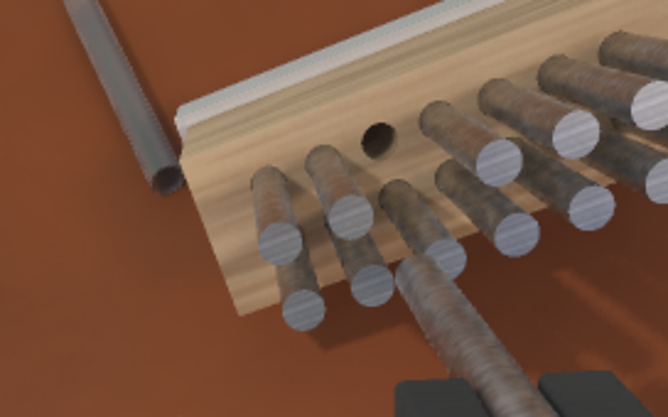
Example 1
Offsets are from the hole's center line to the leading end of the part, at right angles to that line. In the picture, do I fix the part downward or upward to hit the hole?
Fix it upward in the picture.
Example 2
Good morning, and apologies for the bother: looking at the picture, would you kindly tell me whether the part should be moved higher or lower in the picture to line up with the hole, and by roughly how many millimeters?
Higher, by 11.3 mm
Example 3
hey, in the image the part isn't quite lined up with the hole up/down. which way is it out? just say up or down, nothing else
down
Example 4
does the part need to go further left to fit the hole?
no
